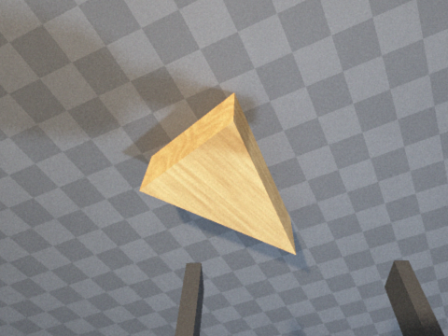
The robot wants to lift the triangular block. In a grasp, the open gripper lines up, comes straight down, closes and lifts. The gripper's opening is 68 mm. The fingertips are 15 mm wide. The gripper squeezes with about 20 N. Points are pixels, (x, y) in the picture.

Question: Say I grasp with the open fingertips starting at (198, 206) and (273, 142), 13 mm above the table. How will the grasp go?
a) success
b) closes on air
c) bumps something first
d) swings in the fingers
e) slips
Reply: a
